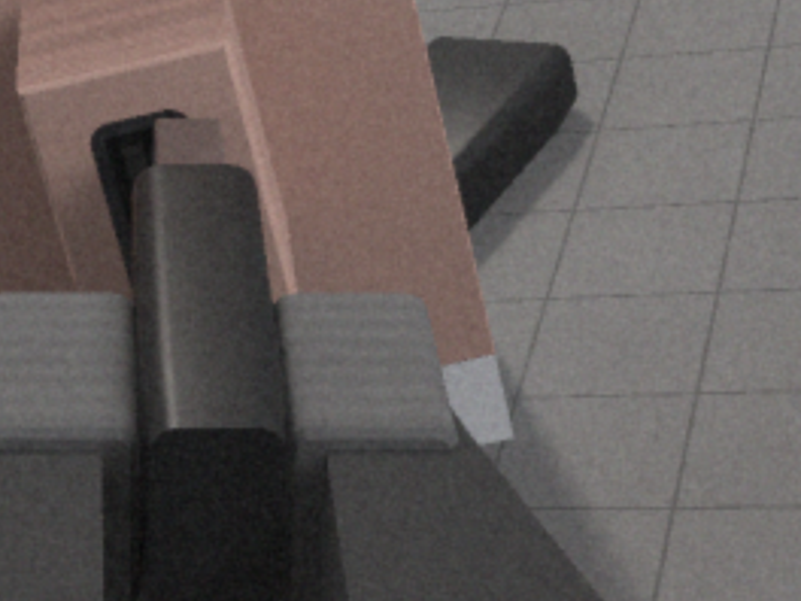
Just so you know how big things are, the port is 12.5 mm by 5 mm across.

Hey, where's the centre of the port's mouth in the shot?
x=161, y=208
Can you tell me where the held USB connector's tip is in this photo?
x=186, y=196
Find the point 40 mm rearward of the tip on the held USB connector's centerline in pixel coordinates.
x=213, y=546
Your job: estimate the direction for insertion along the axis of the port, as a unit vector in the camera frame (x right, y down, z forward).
[0.00, -0.39, 0.92]
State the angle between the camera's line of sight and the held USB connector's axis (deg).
28 degrees
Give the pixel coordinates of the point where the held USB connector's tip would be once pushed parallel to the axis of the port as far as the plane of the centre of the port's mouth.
x=185, y=188
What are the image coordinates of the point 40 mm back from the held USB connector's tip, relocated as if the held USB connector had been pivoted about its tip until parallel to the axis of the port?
x=210, y=547
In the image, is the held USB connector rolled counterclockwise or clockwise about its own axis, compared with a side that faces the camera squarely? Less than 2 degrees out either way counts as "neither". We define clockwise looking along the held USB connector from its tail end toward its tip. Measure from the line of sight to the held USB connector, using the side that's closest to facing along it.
clockwise
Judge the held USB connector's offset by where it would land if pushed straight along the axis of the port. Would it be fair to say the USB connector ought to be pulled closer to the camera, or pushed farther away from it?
pushed
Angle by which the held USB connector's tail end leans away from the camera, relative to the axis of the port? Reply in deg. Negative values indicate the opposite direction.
0
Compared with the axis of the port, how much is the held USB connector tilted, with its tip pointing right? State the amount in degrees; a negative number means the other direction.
0
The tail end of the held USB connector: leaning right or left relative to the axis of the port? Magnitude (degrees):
0 degrees
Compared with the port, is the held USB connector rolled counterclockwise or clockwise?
clockwise
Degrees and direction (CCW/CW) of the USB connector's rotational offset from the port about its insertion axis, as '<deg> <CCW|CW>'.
15 CW
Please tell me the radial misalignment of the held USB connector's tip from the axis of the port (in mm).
2.3 mm
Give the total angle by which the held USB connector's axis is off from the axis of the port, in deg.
0 degrees
